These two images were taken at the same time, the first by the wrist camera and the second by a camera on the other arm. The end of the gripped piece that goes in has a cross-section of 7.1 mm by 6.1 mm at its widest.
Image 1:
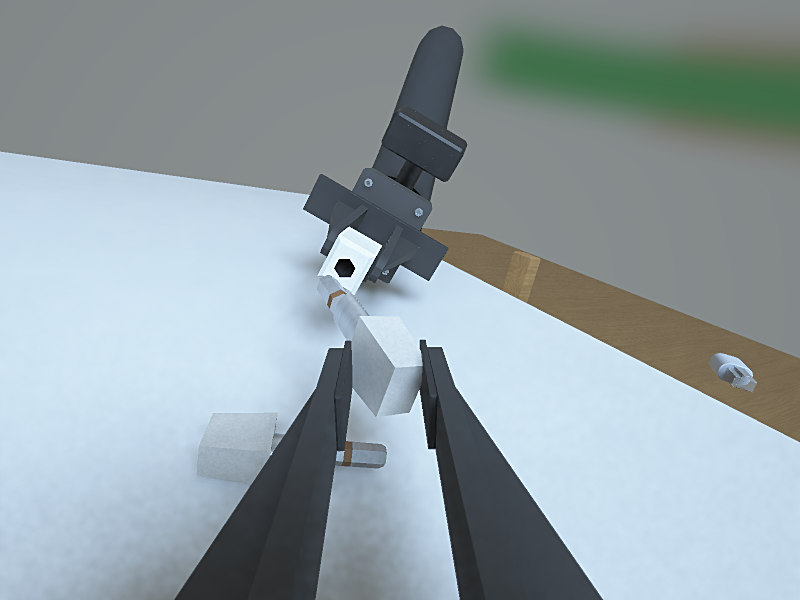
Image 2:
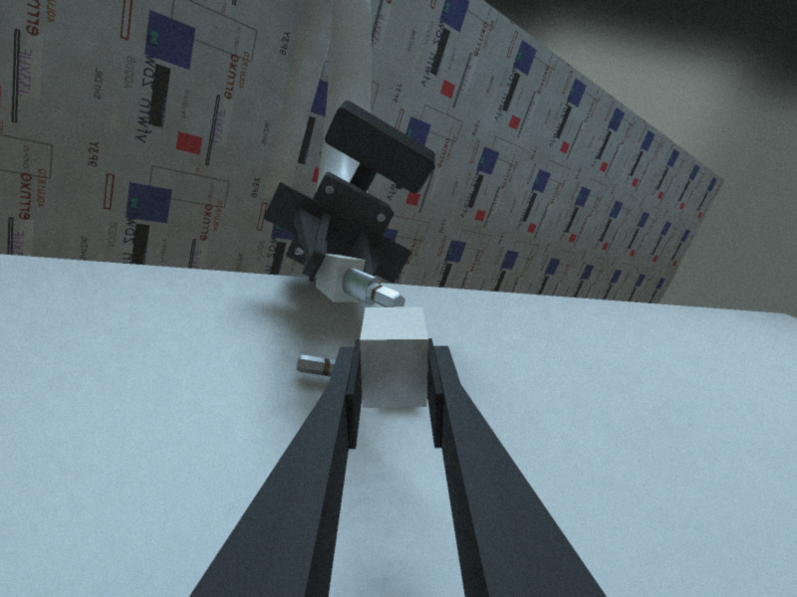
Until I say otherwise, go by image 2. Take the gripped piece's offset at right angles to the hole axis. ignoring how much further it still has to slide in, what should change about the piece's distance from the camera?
make it farther

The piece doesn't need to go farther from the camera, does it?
Yes, it does.

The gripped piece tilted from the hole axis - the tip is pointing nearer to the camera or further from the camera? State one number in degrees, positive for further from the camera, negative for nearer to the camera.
1

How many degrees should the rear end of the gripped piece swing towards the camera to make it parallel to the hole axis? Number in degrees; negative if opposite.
-1

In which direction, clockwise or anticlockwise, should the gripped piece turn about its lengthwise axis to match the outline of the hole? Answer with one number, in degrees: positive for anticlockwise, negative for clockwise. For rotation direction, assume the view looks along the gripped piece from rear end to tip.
-13

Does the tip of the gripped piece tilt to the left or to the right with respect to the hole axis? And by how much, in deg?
36° right

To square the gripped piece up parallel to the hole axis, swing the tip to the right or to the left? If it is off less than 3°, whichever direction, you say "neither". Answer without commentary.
Left

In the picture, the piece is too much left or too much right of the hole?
Too much right
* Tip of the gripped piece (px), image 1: (325, 282)
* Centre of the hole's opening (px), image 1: (344, 268)
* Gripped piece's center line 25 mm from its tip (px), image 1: (357, 327)
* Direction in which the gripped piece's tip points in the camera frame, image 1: [-0.47, -0.52, 0.72]
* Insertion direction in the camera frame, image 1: [0.06, -0.29, 0.95]
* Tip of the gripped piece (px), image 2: (399, 303)
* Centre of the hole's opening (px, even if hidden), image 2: (394, 336)
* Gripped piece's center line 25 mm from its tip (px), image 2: (360, 285)
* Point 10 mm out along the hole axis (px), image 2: (394, 323)
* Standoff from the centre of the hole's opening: 26.4 mm
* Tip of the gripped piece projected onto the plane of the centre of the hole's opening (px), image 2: (400, 334)
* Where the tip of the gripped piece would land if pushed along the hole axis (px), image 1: (341, 264)

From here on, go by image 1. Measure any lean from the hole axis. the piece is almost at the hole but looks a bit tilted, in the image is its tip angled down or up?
its tip is angled up.

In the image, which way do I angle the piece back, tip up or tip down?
Tip down

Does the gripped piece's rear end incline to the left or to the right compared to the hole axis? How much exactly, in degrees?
31° right

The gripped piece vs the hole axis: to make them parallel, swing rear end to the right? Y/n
No
